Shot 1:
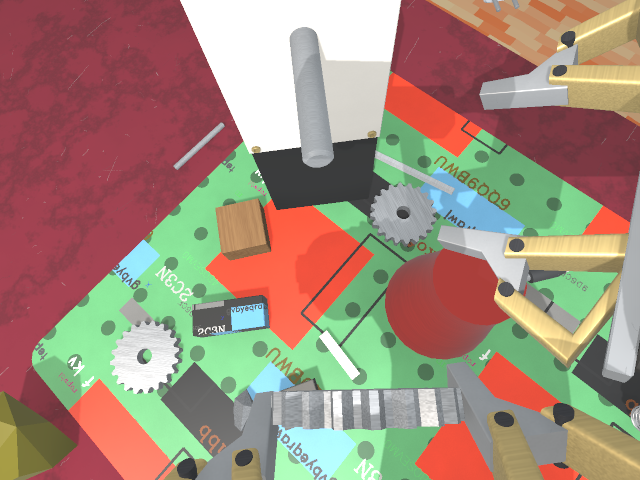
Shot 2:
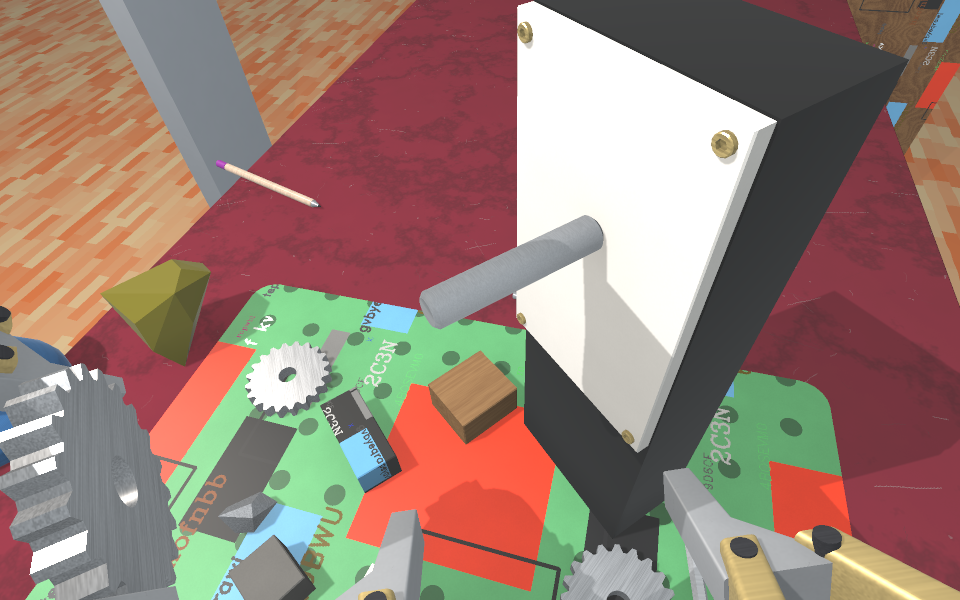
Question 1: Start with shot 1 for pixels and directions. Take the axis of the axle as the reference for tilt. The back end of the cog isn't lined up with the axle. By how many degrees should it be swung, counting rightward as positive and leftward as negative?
+5°
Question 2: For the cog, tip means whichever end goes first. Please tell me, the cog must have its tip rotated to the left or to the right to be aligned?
To the left.
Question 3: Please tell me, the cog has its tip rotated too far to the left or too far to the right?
Too far to the right.
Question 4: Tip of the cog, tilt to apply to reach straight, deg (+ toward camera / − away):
3°
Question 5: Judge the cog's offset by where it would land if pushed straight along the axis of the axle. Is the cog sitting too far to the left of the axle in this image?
No
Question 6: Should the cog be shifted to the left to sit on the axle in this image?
Yes
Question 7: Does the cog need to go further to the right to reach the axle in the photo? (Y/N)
N
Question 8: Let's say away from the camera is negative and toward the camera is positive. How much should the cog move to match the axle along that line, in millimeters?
+0.6 mm
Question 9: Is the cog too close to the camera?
No.
